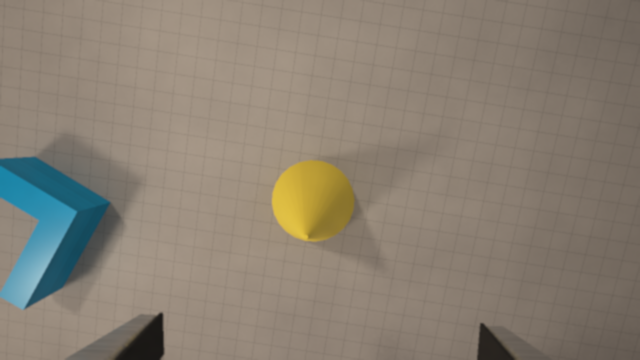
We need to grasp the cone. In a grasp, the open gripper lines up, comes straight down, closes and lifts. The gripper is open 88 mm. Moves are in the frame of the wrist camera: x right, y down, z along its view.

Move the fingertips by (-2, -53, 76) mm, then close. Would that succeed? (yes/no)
no

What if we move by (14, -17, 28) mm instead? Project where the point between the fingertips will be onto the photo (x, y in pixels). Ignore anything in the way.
(357, 255)
